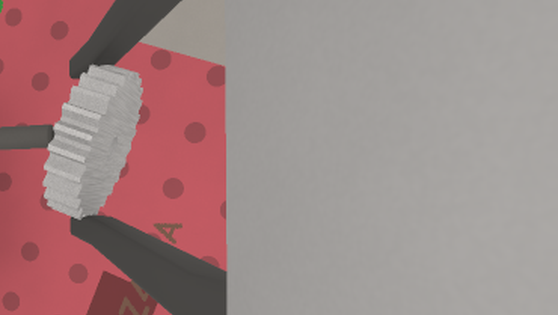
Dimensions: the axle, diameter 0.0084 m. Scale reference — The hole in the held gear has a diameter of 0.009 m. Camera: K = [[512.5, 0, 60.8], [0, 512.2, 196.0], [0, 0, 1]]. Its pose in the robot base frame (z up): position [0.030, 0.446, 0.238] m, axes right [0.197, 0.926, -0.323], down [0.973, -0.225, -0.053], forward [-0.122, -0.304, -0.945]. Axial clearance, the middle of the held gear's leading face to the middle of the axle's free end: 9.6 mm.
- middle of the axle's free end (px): (54, 136)
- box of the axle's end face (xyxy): [51, 127, 57, 144]
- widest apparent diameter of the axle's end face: 18 px
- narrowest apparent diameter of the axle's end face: 6 px
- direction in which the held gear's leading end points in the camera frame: [-0.88, -0.35, 0.31]
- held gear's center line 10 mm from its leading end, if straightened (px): (107, 136)
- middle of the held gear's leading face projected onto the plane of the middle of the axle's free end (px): (54, 138)

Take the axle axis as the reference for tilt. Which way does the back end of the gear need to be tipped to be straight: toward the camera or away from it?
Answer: The back end needs to be tipped away from the camera.

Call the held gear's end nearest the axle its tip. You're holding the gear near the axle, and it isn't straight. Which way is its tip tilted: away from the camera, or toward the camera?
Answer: away

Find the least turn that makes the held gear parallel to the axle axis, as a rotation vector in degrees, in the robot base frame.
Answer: [1, 0, 21]

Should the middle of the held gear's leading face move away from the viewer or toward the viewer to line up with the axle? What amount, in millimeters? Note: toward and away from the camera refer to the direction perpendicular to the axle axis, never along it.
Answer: away, 0.4 mm

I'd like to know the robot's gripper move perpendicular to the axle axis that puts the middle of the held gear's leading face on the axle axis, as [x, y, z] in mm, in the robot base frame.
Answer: [-1.0, 0.2, -0.2]

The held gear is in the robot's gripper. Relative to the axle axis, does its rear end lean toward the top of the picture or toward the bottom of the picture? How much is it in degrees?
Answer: down, 20 degrees

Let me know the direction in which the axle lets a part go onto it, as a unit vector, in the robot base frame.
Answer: [-0.22, -0.98, 0.00]
